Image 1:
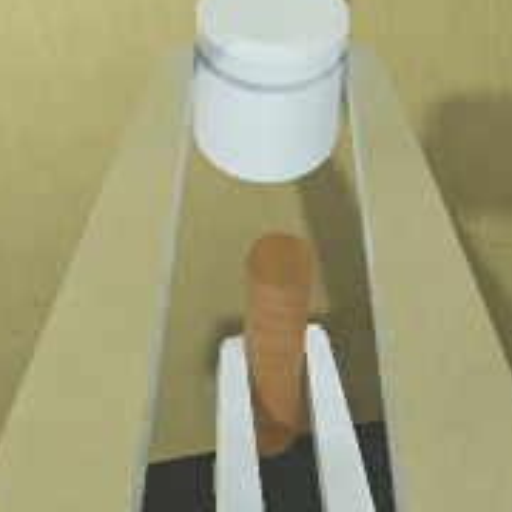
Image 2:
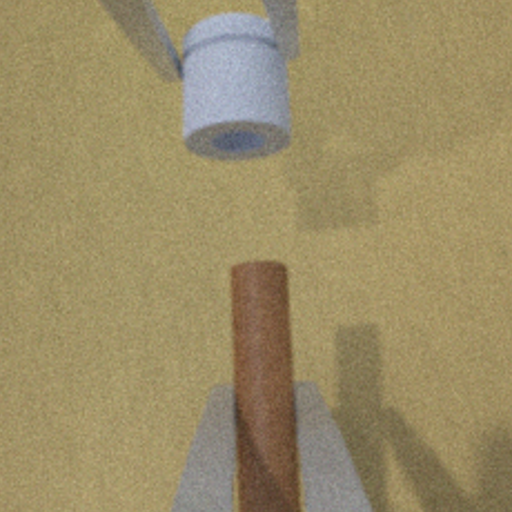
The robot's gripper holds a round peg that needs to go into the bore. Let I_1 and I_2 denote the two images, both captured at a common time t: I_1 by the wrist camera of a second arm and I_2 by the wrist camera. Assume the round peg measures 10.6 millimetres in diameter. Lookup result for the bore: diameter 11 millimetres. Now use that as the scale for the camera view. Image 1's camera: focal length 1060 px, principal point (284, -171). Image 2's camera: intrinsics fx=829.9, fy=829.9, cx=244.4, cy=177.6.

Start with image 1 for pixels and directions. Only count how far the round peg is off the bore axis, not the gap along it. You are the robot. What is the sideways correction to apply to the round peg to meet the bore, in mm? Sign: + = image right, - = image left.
-4 mm
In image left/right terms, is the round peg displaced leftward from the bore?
No
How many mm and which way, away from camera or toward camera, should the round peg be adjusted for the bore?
3 mm away from the camera.
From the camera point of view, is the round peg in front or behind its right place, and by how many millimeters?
In front, 3 mm
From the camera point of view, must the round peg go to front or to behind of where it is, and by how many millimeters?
To behind, 3 mm
